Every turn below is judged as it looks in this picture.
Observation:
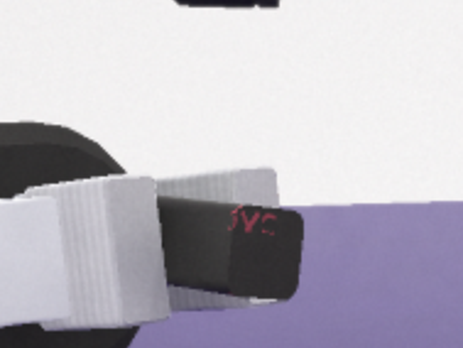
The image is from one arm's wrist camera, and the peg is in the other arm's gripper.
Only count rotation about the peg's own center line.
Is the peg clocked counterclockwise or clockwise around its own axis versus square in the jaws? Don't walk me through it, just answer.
Clockwise

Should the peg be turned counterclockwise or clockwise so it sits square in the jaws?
Counterclockwise
